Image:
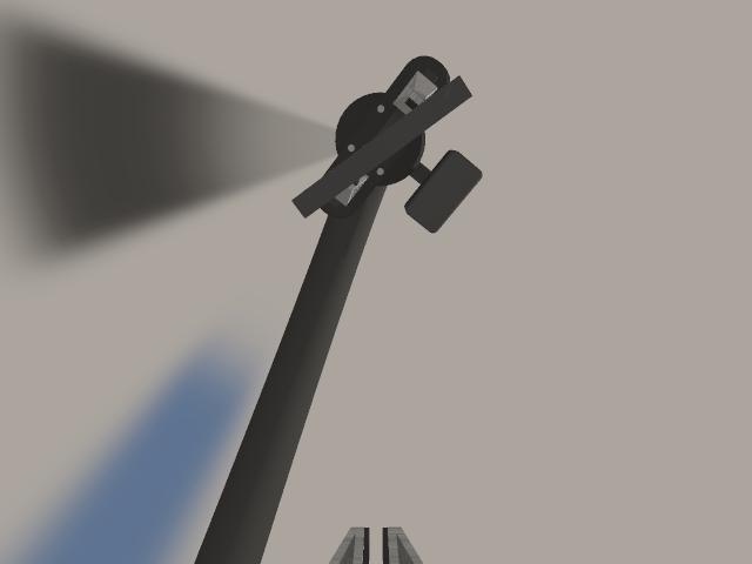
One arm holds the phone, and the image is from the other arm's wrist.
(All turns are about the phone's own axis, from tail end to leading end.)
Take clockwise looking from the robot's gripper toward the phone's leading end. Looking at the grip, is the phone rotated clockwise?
no
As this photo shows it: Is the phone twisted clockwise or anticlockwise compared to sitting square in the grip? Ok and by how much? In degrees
clockwise, 16°
